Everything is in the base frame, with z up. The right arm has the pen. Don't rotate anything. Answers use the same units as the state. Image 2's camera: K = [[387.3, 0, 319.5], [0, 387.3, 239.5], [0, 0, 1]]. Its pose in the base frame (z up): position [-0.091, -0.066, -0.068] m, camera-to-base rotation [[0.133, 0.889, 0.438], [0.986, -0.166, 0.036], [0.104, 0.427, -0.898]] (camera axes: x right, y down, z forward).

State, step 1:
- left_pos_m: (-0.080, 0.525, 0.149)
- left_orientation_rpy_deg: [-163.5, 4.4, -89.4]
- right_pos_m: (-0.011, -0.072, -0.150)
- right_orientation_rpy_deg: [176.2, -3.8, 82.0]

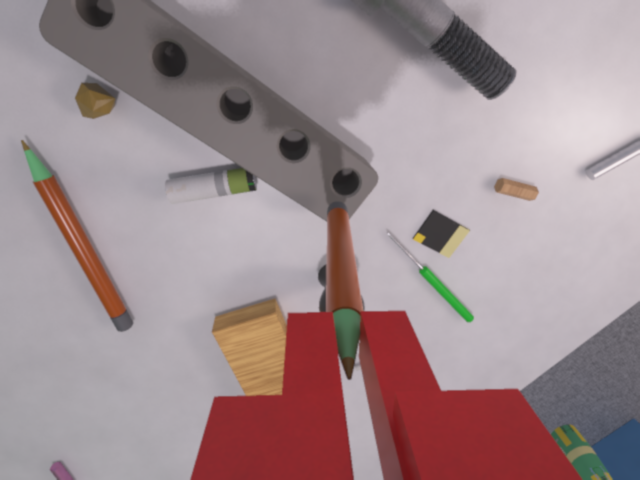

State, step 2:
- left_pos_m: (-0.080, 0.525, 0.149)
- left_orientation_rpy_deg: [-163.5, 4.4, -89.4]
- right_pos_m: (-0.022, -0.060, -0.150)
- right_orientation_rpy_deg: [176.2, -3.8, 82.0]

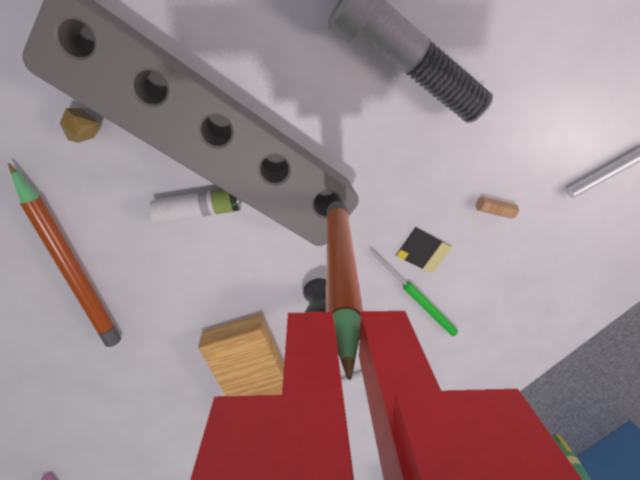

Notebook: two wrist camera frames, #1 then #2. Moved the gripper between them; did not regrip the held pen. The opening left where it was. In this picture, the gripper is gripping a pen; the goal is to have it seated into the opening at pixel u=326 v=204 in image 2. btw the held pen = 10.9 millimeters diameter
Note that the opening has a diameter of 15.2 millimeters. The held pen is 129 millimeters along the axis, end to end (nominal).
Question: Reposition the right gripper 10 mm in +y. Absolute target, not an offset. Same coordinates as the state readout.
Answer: (-0.022, -0.050, -0.150)

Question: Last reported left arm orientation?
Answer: [-163.5, 4.4, -89.4]

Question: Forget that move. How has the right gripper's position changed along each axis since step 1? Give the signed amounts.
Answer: (-0.011, 0.012, 0.000)
